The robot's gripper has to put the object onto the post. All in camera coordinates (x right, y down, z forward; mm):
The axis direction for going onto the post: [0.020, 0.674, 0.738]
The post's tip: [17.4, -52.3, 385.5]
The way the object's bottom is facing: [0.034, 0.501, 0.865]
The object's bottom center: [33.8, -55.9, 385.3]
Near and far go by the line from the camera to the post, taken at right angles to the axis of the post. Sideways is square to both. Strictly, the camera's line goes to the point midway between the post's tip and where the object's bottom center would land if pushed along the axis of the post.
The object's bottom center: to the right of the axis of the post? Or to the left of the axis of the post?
right
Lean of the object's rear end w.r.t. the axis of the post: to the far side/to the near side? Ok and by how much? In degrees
near side, 12 deg
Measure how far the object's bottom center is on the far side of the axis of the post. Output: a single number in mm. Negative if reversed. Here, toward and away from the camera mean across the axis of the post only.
3.6
